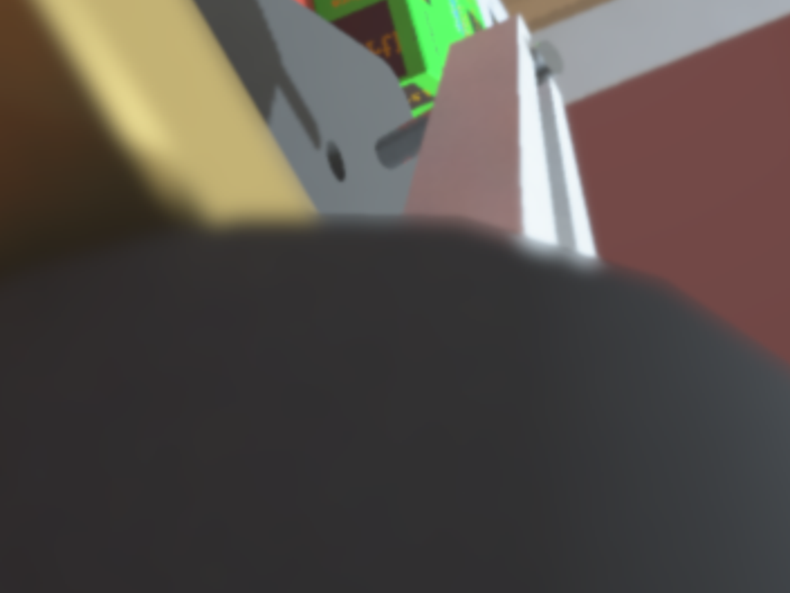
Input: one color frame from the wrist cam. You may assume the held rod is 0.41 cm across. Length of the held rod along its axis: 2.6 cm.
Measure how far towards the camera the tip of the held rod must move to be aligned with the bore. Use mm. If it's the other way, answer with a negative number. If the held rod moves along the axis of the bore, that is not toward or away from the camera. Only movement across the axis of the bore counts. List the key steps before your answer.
Tip at (387, 153), bore at (335, 160)
Gap along the axis ≈ 7.5 mm
Pushed straight in, it lands at (331, 175)
Its miss has a component of 8.3 px towards the camera
Scale that way ≈ 2.79 px/mm
Offset = 8.3 / 2.79 = 3.0 mm
Answer: -3.0
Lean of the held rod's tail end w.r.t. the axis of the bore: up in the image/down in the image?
up
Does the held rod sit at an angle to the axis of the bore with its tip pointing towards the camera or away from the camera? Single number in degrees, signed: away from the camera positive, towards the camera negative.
23
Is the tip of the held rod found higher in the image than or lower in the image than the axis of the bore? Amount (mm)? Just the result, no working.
1.5 mm lower
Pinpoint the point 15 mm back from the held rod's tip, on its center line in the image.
(477, 100)
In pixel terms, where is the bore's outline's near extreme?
(328, 163)
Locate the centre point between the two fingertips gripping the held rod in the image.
(504, 64)
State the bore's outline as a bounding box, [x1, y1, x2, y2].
[326, 139, 345, 182]
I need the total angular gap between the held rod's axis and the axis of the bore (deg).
24
